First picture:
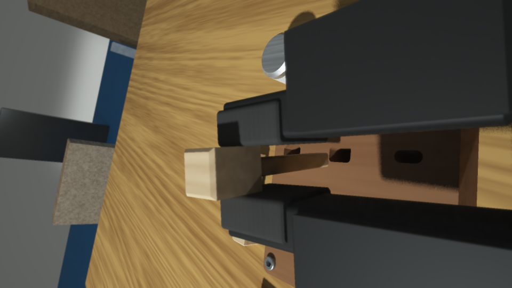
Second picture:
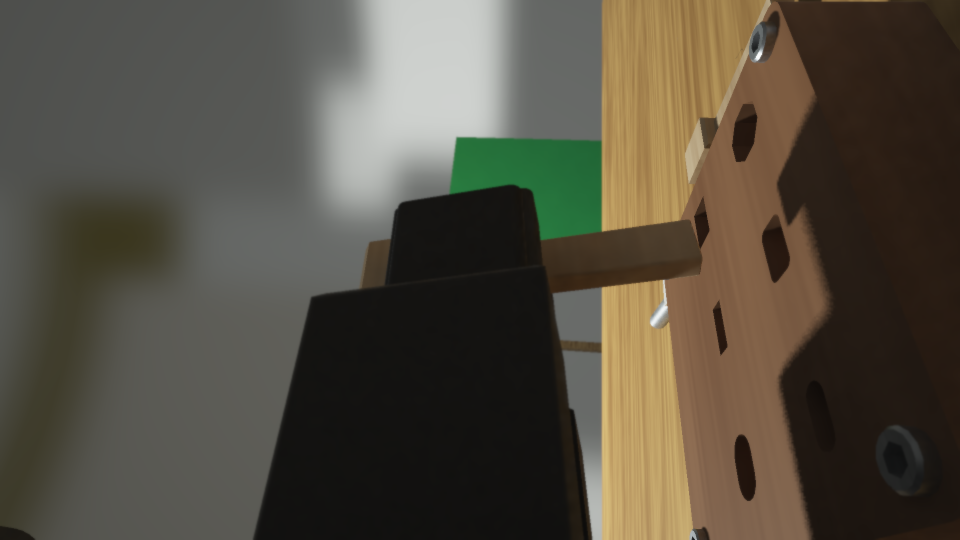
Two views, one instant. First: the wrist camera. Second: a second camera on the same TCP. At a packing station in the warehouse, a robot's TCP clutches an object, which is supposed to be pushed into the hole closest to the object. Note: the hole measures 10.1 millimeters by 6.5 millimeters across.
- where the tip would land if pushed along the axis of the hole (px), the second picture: [763, 250]
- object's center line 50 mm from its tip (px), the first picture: [217, 171]
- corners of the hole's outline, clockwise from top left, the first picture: [329, 146], [351, 146], [350, 162], [328, 161]
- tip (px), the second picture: [694, 246]
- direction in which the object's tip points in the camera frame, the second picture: [0.98, -0.13, -0.17]
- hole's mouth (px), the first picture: [339, 154]
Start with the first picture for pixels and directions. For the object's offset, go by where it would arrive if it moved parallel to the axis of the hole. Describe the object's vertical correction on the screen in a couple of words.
Move it up
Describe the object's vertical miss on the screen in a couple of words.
Too far down
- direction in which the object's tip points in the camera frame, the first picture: [0.69, -0.02, 0.73]
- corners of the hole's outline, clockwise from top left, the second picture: [776, 209], [791, 262], [773, 286], [760, 235]
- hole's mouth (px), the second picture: [775, 248]
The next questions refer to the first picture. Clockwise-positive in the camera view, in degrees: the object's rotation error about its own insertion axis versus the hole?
-3°
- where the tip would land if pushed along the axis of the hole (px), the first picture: [334, 162]
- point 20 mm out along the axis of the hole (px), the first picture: [308, 147]
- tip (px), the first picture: [318, 159]
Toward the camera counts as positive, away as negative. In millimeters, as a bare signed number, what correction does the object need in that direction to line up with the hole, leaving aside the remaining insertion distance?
2
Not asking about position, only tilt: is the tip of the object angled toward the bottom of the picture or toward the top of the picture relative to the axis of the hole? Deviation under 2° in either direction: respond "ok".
up
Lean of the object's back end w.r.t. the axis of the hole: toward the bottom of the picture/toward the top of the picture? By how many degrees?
down, 8°
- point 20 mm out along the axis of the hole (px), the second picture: [643, 242]
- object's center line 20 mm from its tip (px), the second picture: [572, 263]
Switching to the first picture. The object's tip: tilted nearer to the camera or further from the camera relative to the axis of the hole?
further
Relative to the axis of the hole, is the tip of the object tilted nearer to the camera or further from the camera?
further
